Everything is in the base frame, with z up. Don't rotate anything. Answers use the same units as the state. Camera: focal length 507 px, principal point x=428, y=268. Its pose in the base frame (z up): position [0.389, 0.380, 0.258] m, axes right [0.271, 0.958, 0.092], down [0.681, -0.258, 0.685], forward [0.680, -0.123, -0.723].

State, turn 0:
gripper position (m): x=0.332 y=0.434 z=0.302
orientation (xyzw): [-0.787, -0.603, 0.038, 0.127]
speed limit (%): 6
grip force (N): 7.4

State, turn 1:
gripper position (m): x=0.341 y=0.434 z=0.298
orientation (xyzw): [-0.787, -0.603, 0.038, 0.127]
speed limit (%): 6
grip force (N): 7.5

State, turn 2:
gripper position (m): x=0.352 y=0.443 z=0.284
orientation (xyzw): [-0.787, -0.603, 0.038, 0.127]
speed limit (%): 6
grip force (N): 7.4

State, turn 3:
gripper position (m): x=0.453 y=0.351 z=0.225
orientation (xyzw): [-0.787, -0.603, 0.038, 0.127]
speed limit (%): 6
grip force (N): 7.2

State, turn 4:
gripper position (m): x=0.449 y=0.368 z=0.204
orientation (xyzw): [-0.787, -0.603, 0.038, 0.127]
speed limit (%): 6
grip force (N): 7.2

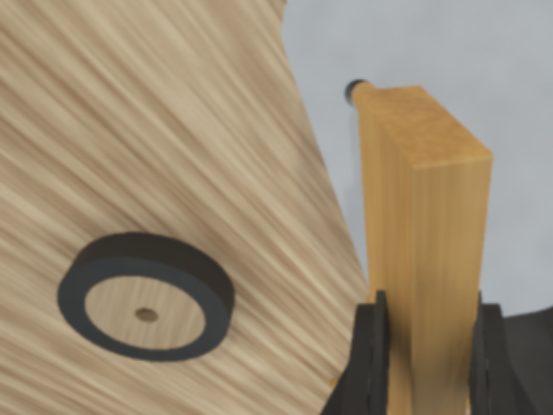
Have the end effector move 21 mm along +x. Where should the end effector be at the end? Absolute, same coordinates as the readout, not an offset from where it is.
x=0.470 y=0.368 z=0.204
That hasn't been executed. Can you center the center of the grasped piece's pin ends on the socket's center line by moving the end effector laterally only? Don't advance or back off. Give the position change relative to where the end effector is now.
x=0.003 y=0.003 z=0.000
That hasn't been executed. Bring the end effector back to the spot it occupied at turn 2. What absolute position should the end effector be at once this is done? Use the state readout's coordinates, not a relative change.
x=0.352 y=0.443 z=0.284
